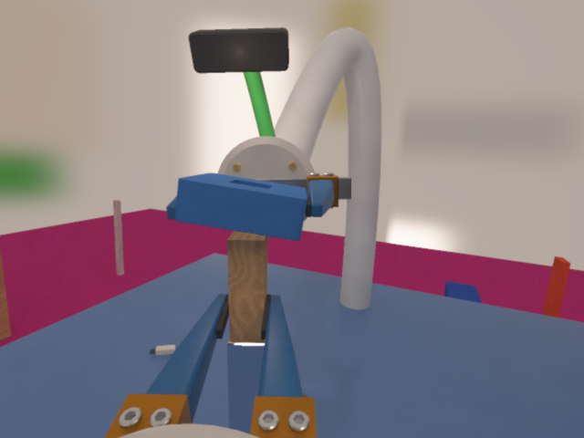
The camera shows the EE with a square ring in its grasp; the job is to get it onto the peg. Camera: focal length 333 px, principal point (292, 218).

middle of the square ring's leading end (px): (246, 219)
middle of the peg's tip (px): (248, 235)
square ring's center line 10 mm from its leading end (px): (249, 195)
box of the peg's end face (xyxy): [227, 231, 267, 240]
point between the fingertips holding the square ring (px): (243, 212)
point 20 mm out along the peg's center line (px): (247, 190)
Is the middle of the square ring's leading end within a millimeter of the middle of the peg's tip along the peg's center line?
no
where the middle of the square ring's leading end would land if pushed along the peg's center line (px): (246, 239)
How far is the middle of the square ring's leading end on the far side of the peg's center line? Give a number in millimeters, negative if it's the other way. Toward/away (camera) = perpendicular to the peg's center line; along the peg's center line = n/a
-6
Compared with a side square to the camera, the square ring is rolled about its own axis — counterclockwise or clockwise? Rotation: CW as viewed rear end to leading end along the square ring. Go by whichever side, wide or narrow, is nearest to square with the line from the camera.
clockwise
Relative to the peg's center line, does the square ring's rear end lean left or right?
right
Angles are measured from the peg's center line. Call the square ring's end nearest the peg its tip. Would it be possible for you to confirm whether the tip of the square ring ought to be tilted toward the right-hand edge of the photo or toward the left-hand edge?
It ought to be tilted toward the right-hand edge.
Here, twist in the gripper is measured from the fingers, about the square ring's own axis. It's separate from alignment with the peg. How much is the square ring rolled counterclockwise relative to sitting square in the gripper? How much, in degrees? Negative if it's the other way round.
0.1
